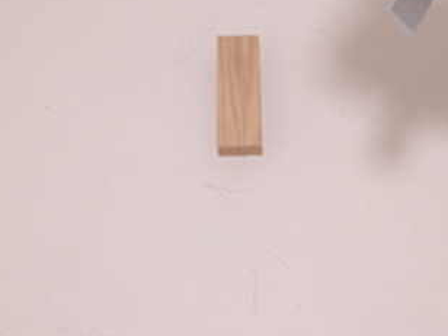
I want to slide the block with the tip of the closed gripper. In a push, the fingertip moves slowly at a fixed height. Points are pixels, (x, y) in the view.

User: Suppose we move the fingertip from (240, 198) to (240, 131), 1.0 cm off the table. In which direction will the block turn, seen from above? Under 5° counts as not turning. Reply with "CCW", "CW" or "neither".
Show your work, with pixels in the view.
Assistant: In the view, it goes mostly up.
The center of mass is at (239, 94).
The push's line passes through the center of mass.
Pushing up, through the center of mass, slides it with almost no turn.
Answer: neither
